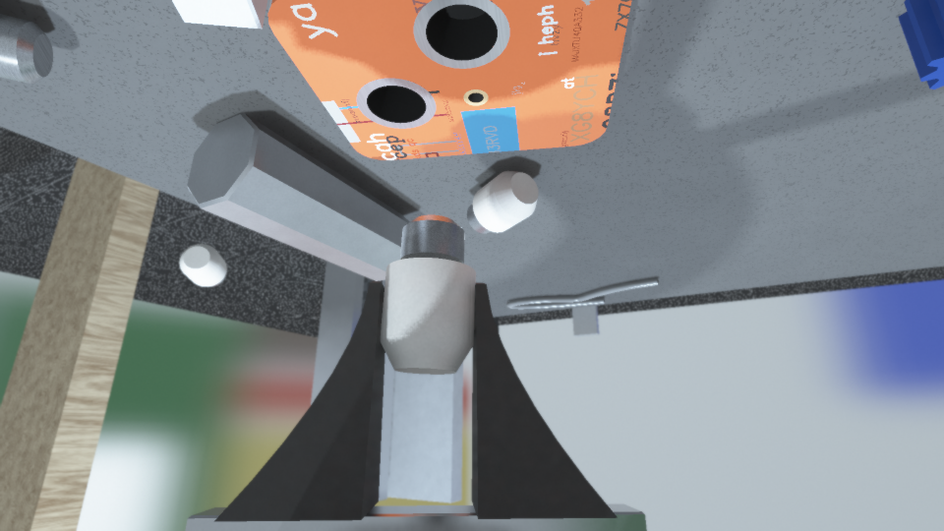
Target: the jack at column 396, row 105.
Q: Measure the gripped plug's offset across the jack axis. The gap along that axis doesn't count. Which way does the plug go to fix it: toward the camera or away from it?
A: Away from the camera, 2 mm.

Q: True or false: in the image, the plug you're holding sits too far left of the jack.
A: False

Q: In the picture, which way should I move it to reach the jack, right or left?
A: left

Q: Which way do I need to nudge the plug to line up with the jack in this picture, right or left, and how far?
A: Left, 13 mm
